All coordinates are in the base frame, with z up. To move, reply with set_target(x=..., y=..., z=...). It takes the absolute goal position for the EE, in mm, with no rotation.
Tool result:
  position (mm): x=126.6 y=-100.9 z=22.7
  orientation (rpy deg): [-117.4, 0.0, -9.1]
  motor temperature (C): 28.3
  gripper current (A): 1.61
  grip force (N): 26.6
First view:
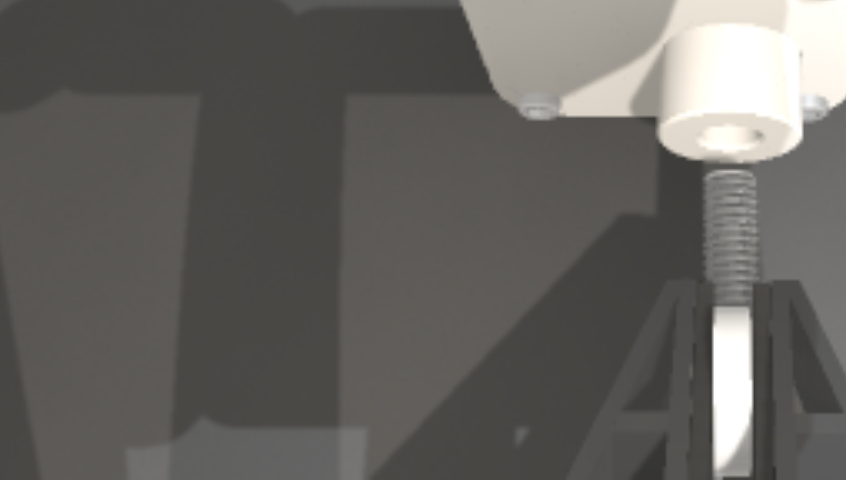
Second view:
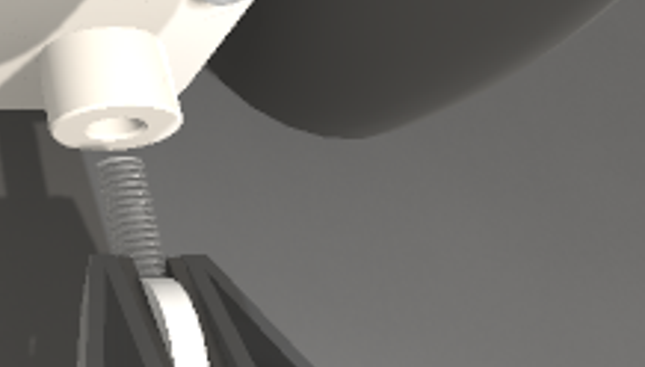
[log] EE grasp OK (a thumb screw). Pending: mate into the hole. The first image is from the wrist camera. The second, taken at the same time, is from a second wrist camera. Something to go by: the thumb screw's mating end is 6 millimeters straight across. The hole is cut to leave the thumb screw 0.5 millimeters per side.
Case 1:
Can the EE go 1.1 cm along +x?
set_target(x=137.6, y=-100.9, z=22.7)
